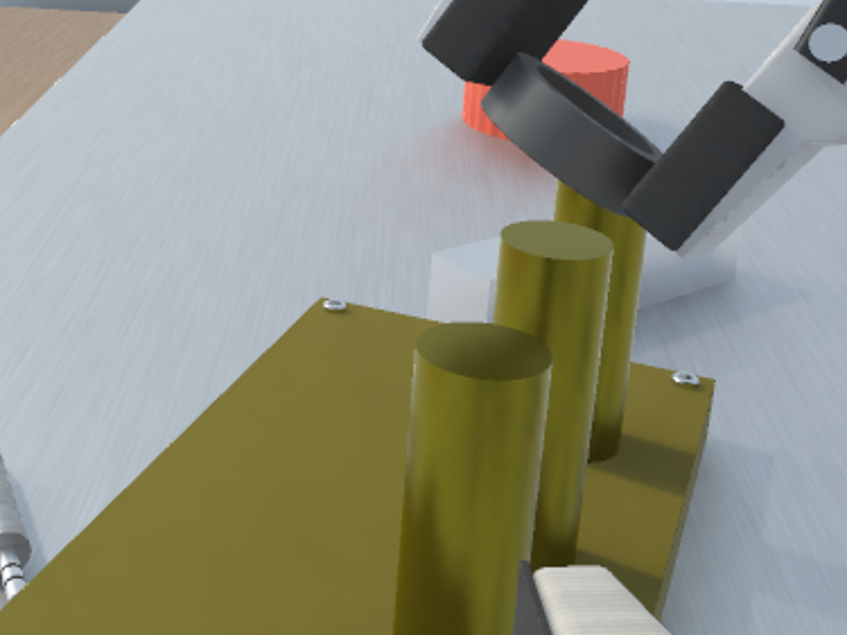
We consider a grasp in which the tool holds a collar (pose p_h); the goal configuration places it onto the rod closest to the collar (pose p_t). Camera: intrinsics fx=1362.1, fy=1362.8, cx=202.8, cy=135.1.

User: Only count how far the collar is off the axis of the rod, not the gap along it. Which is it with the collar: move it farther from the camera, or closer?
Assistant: Move it farther from the camera, 8 mm.
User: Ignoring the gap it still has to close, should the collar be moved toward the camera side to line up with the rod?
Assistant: No
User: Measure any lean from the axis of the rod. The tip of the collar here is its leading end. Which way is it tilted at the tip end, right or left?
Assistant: left
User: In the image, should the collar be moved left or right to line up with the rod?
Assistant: Right
